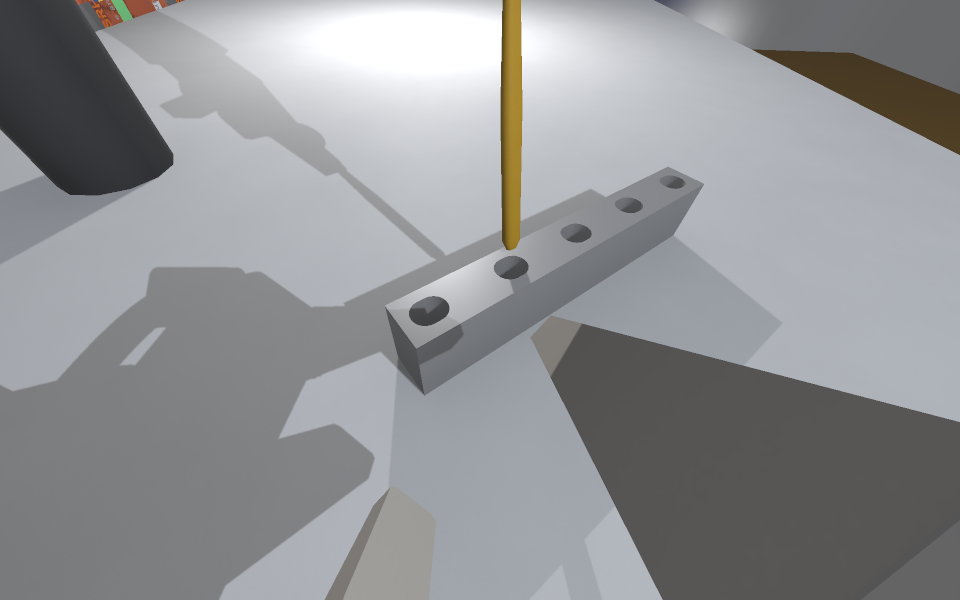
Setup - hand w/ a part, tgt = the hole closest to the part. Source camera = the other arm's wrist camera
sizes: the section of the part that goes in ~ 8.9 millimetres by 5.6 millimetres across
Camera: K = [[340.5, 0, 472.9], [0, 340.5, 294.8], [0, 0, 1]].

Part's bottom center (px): (511, 247)
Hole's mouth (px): (511, 267)
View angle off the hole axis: 46.4 degrees
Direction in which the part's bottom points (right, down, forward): [0.06, 0.80, 0.60]
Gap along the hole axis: 3 mm
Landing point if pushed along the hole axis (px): (510, 252)
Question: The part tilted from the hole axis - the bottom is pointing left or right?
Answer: Right
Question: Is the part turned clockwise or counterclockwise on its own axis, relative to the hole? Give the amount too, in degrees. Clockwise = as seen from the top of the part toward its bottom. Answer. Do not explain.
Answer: 0.0 degrees
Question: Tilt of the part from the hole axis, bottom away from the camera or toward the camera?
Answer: Toward
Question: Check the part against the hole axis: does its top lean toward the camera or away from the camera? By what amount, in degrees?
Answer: Away, 11.2 degrees
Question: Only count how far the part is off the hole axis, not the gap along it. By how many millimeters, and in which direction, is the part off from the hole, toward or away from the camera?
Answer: 10 mm away from the camera
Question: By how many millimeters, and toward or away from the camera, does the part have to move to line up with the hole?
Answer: 10 mm toward the camera.
